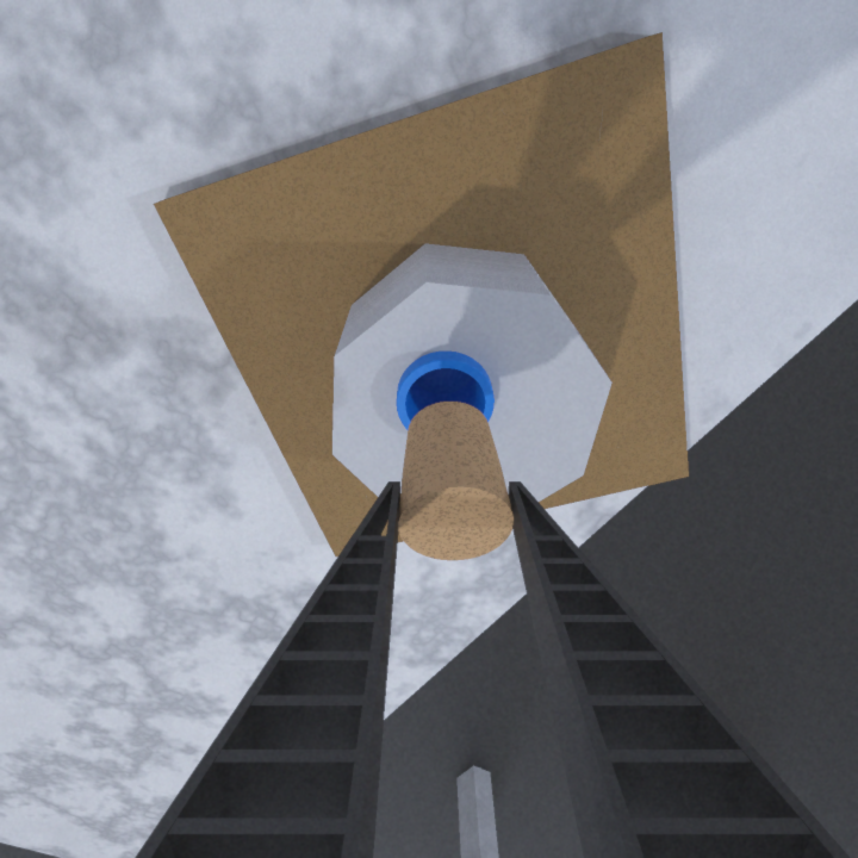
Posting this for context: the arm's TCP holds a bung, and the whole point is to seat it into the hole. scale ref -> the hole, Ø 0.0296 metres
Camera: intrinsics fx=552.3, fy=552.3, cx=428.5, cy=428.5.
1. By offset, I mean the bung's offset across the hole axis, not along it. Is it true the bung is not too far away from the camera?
Yes

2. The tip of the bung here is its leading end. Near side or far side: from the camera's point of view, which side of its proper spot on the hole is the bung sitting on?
Near side

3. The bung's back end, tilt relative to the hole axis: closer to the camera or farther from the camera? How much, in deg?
10 degrees farther

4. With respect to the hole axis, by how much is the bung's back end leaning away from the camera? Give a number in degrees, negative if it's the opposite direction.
10

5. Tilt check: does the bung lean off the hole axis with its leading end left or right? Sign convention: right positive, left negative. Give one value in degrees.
0
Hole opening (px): (445, 404)
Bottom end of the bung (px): (448, 433)
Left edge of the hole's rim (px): (405, 407)
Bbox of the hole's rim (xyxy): [405, 368, 485, 438]
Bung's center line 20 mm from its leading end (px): (452, 479)
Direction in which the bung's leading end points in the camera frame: [-0.03, -0.66, 0.75]
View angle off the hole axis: 29 degrees
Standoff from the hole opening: 29.5 mm
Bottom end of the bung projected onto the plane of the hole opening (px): (445, 391)
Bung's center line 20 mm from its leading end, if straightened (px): (451, 469)
